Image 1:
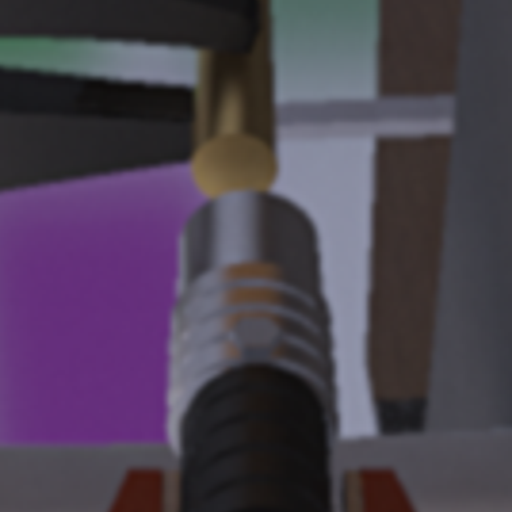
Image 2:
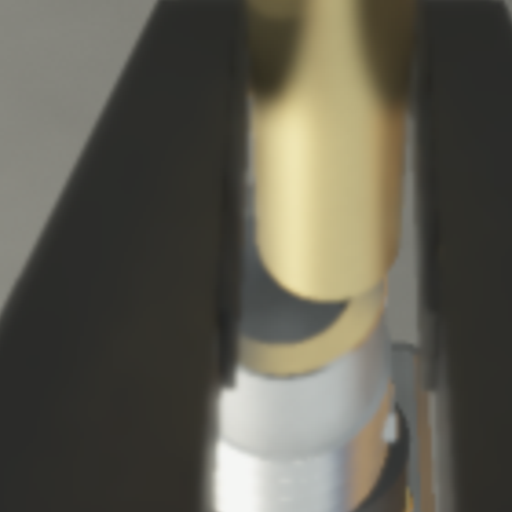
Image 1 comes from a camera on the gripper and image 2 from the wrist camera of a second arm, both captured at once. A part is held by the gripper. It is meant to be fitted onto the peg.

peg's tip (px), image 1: (235, 169)
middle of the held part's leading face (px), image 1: (249, 244)
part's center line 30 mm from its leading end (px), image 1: (254, 442)
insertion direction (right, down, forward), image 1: [0.02, -0.78, 0.63]
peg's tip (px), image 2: (329, 231)
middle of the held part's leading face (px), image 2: (282, 275)
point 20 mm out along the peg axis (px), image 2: (328, 360)
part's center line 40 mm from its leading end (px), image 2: (288, 488)
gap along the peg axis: 9.6 mm
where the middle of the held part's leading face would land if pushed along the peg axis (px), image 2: (280, 210)
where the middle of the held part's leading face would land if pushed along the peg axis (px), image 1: (249, 193)
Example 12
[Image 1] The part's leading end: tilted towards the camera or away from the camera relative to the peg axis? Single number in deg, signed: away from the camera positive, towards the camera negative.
0
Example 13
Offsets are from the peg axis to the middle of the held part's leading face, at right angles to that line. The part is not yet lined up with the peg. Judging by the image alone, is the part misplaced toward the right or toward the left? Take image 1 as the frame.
Toward the right
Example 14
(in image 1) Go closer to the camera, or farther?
Closer.
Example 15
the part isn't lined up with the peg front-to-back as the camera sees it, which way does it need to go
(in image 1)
forward, toward the camera
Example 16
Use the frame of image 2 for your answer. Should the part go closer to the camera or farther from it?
Closer
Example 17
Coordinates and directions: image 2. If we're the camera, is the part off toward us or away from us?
away from us
